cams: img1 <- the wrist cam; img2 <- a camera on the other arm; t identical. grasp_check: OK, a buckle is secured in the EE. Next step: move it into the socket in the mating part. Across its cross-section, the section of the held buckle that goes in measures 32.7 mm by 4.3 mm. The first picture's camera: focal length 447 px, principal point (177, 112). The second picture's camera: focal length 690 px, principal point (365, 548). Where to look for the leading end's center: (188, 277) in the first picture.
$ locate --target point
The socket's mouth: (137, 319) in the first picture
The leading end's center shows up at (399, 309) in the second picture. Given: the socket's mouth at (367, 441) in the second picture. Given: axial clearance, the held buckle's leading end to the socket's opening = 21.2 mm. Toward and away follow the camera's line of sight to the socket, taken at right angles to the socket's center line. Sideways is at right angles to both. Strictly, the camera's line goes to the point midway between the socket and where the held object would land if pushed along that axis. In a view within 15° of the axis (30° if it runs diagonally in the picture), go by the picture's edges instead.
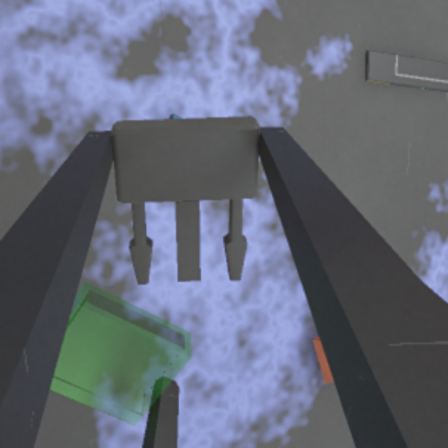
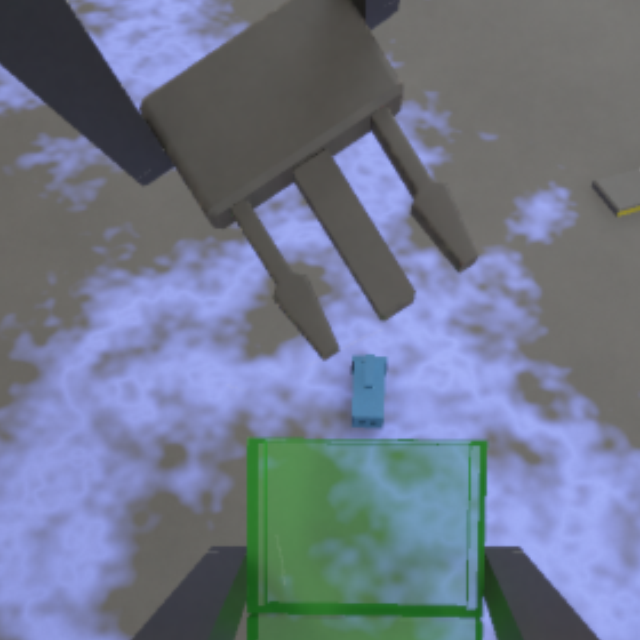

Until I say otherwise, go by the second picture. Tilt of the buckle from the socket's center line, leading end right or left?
right

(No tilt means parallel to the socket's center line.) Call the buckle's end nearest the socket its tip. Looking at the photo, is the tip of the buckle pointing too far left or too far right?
It's pointing too far right.

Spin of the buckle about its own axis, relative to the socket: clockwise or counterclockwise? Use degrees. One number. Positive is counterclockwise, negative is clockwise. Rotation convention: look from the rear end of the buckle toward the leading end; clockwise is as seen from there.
1.7

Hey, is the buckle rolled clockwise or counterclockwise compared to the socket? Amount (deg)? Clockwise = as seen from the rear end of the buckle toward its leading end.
1.7 degrees counterclockwise

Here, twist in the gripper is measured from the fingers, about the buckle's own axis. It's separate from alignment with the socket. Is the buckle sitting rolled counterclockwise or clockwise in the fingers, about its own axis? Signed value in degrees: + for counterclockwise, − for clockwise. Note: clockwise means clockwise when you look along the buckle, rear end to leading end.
1.7

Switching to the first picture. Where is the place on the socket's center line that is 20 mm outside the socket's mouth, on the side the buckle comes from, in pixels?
(172, 272)

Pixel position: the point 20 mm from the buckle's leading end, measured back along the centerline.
(187, 218)

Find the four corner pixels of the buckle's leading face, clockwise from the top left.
(138, 274), (238, 270), (241, 280), (137, 284)

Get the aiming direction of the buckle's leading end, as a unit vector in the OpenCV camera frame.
[0.03, 0.93, 0.36]

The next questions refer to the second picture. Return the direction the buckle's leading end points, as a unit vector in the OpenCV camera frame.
[0.54, 0.84, 0.05]

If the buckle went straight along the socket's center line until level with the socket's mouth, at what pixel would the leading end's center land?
(397, 441)

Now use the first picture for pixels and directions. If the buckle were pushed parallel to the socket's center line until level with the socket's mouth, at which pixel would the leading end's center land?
(151, 326)
